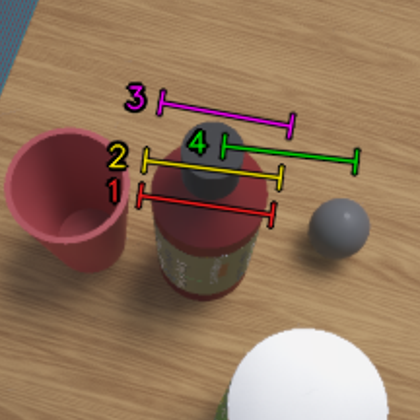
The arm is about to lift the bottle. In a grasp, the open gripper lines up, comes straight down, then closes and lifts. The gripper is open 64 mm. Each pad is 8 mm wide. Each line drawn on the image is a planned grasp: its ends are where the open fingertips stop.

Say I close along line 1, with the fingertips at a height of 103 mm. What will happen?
It slips out of the fingers as they lift.
